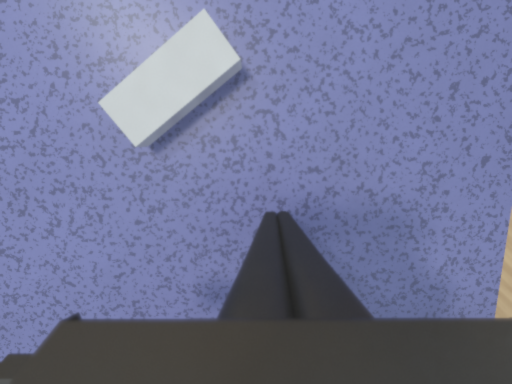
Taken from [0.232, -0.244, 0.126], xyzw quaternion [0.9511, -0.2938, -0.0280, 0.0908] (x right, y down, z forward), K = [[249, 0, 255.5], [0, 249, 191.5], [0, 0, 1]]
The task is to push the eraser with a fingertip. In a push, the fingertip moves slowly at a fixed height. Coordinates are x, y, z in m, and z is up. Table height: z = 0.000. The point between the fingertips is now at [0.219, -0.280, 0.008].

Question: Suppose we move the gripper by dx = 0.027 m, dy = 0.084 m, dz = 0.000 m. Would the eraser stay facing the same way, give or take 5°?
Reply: No.

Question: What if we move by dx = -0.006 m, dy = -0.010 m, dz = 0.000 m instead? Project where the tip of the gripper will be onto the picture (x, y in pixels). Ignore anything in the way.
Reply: [278, 241]
